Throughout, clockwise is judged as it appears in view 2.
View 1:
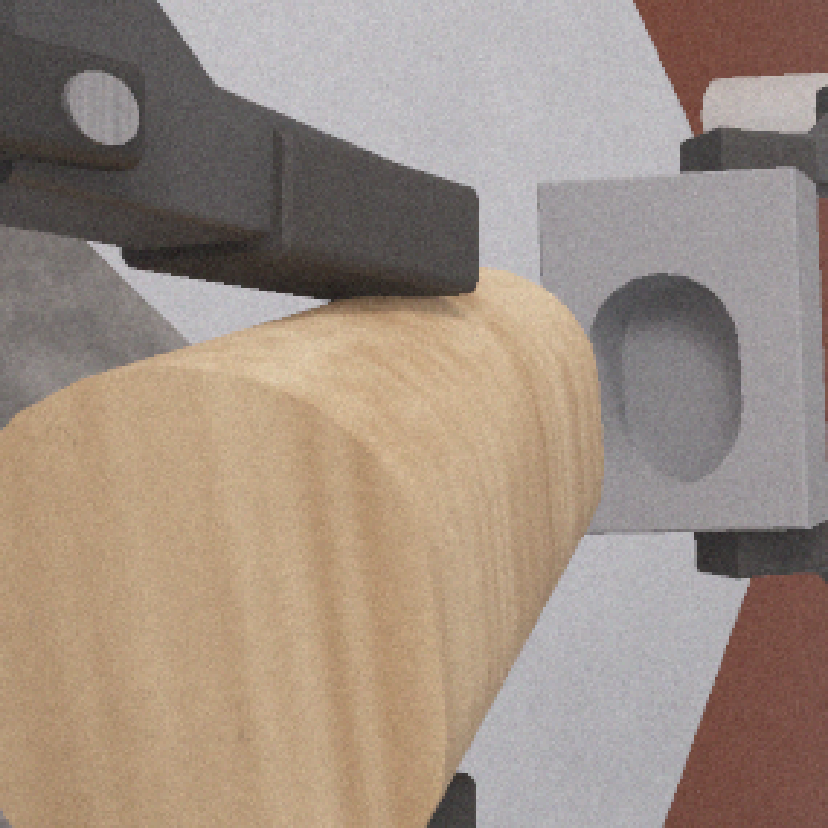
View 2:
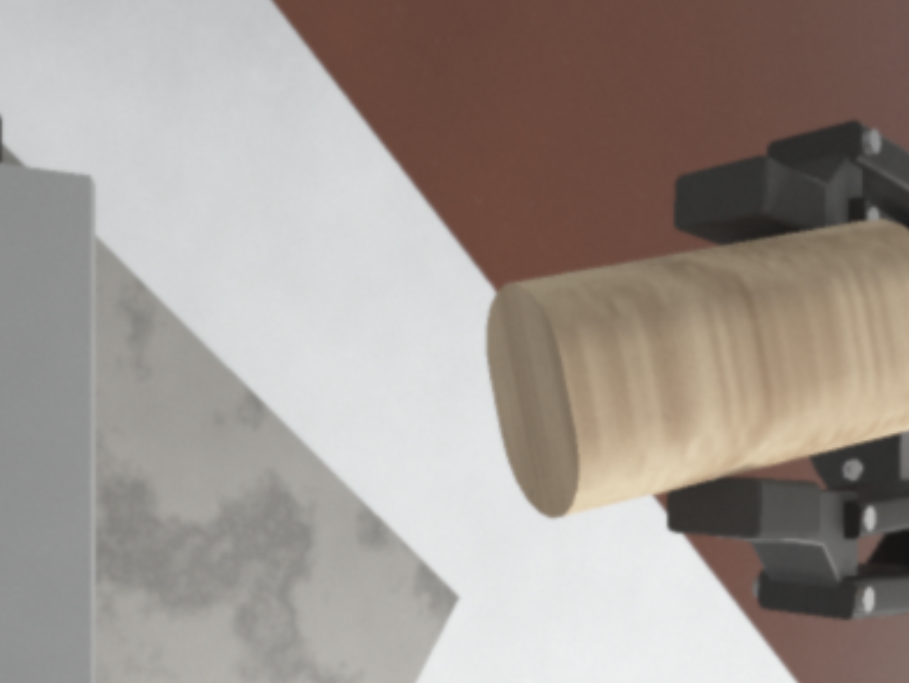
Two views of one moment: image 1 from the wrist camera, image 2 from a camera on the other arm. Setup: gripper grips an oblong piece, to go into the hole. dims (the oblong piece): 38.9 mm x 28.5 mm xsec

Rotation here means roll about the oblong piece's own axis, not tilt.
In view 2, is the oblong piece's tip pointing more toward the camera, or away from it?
Toward
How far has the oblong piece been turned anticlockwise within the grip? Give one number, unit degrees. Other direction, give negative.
-1
